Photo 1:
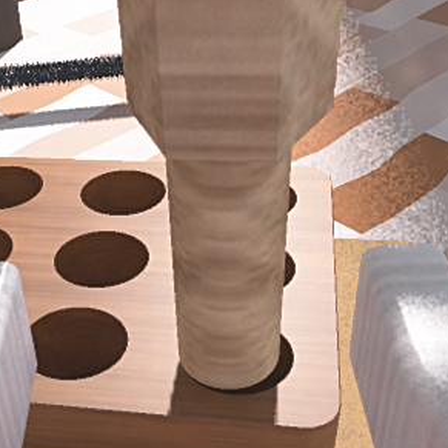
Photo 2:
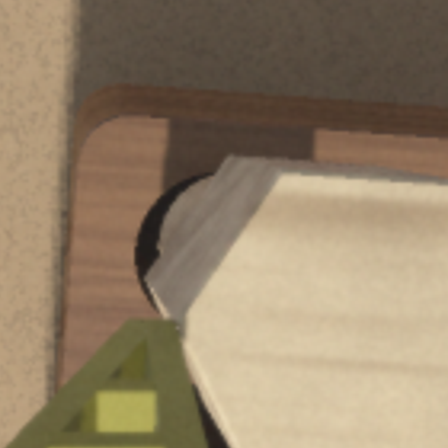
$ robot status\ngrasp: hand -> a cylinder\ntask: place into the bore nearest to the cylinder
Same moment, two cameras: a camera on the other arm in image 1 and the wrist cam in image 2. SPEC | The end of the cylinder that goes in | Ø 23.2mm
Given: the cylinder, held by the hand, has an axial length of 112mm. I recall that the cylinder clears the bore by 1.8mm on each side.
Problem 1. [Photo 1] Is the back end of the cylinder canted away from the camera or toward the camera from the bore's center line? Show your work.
If it were straight, the cylinder would be seen about 47° from end-on
It's seen about 41° from end-on
Its back end leans 47 - 41 = 6° toward the camera, so its tip points away from the camera
Final answer: toward

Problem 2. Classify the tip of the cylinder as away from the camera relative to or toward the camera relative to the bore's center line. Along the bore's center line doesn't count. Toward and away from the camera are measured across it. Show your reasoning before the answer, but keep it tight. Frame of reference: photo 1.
Tip at [228, 355], bore at [236, 354]
Gap along the axis ≈ 1.1 mm
Pushed straight in, it lands at [228, 359]
Its miss has a component of 5.3 px toward the camera
Scale that way ≈ 2.92 px/mm
Offset = 5.3 / 2.92 = 1.8 mm
Final answer: toward

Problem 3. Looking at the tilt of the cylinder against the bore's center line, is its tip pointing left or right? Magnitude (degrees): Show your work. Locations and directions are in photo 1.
Tip at [228, 355]
50 mm back along its center line: [227, 183]
If it were straight, that would be at [233, 169]
The difference has a component of 5.0 px left
At about 5.22 px/mm, that's 5.0 / 5.22 = 1.0 mm
Its back end leans asin(1.0 / 50) = 1° that way, so its tip points right
Final answer: right, 1°

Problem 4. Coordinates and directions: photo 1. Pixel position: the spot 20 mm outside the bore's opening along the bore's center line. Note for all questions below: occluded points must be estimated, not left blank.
[238, 287]

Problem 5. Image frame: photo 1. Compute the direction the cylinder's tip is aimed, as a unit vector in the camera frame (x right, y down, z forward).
[0.10, 0.72, 0.69]

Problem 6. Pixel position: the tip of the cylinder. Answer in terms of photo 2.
[231, 245]

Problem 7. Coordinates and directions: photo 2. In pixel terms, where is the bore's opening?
[218, 255]

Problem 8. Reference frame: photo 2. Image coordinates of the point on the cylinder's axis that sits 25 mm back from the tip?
[250, 259]

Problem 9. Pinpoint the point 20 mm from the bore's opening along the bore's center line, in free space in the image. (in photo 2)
[229, 279]

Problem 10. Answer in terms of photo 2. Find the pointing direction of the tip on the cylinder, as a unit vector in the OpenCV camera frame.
[-0.02, -0.12, 0.99]

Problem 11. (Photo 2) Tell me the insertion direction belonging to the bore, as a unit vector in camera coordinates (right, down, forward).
[0.00, -0.22, 0.98]

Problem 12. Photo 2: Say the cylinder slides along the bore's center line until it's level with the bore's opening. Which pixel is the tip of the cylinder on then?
[230, 244]
